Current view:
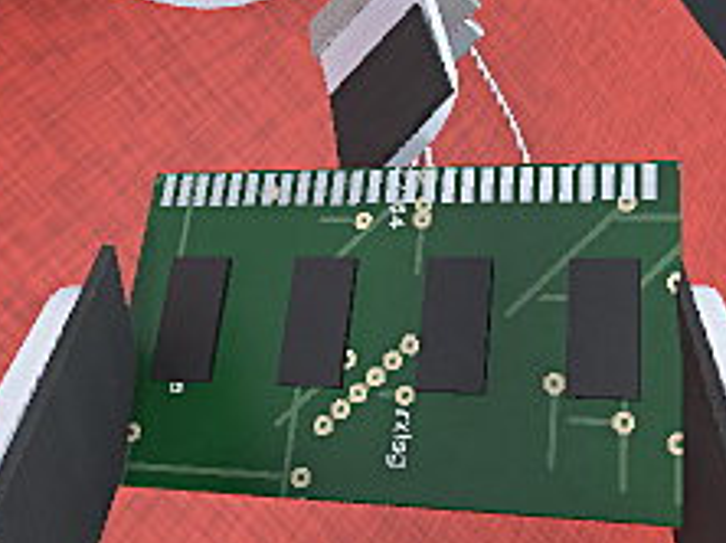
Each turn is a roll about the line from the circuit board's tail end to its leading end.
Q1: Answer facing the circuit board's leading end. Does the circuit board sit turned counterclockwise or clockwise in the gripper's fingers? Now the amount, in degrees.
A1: 16.0 degrees clockwise
